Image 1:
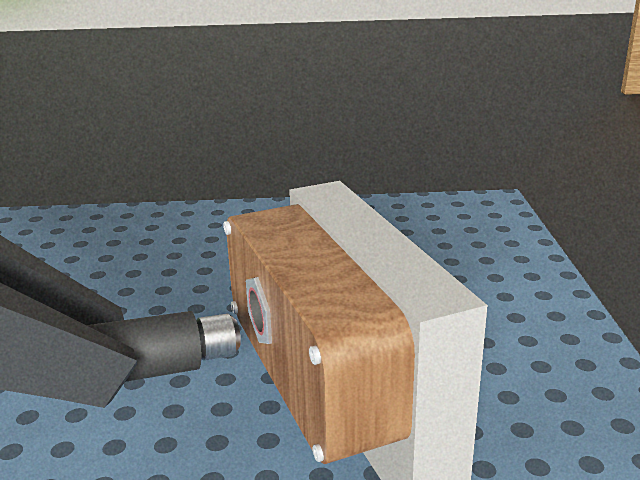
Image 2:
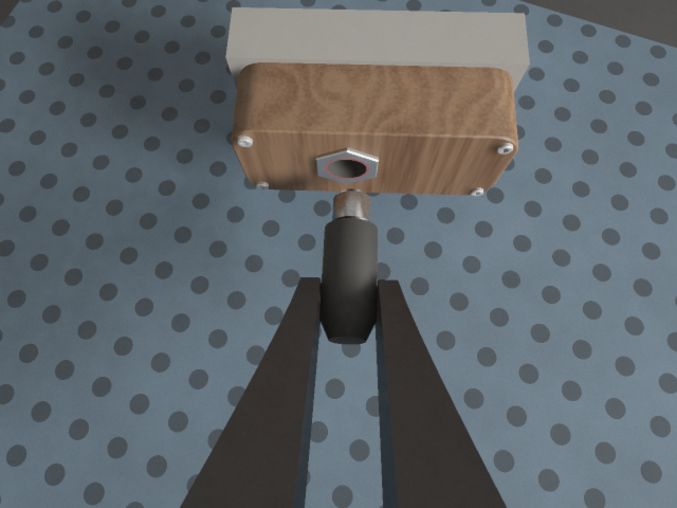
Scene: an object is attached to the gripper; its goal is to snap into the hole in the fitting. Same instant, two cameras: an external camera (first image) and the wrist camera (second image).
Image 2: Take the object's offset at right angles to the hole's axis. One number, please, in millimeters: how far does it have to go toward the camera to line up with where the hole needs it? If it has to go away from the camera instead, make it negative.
+5.3 mm
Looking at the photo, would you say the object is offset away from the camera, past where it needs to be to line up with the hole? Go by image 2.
Yes
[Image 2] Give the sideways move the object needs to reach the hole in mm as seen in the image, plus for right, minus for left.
-2.3 mm
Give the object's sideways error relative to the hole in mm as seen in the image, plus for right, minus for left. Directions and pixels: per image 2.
+2.3 mm
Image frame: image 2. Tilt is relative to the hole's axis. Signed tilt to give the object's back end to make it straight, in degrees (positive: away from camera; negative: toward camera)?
+5°
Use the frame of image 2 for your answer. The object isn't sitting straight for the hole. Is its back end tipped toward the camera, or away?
Toward
